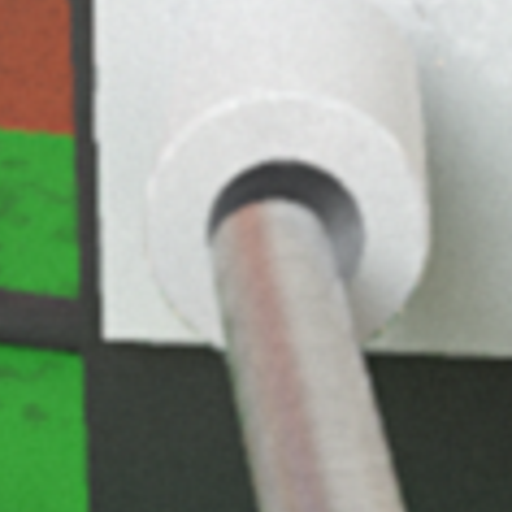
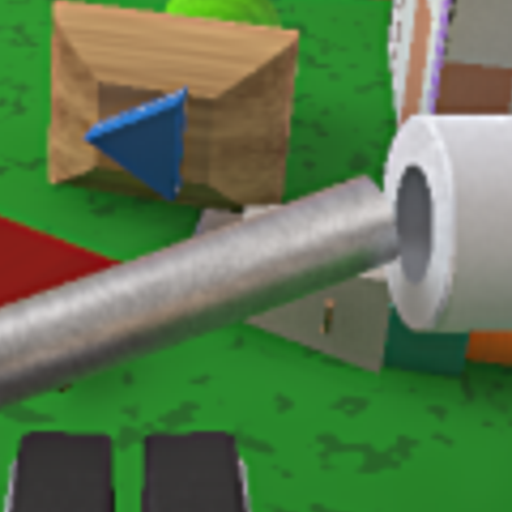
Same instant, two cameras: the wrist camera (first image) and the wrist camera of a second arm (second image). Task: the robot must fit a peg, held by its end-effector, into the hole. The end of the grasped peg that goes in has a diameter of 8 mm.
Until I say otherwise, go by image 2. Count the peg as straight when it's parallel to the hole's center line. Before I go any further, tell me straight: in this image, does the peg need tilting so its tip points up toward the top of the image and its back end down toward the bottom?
No
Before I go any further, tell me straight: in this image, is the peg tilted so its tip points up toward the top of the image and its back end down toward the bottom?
Yes
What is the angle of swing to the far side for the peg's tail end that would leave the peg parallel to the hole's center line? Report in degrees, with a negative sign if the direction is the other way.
2.8
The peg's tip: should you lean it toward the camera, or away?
toward
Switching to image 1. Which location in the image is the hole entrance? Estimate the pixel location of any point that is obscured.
[285, 236]
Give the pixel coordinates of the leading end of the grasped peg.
[269, 253]
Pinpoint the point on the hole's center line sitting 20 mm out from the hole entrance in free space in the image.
[274, 367]
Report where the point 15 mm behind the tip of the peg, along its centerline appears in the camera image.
[306, 409]
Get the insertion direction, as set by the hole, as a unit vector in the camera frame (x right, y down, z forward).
[0.00, -0.57, 0.82]
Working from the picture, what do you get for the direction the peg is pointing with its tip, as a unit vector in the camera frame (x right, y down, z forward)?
[-0.18, -0.76, 0.62]
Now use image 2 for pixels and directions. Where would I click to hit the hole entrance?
[413, 223]
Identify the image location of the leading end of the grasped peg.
[377, 219]
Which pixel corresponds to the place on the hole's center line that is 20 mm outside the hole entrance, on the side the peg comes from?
[186, 226]
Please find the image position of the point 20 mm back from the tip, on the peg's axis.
[164, 299]
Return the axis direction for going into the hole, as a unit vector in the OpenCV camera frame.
[0.99, 0.00, 0.11]
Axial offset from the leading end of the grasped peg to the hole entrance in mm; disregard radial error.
3.0 mm
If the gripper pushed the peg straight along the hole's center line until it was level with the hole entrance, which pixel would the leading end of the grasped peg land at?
[410, 218]
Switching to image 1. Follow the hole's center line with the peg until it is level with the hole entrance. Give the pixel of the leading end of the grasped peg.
[270, 235]
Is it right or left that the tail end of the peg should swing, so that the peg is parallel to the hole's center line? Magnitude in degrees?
left, 12.1°
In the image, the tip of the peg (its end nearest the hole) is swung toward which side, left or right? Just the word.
left
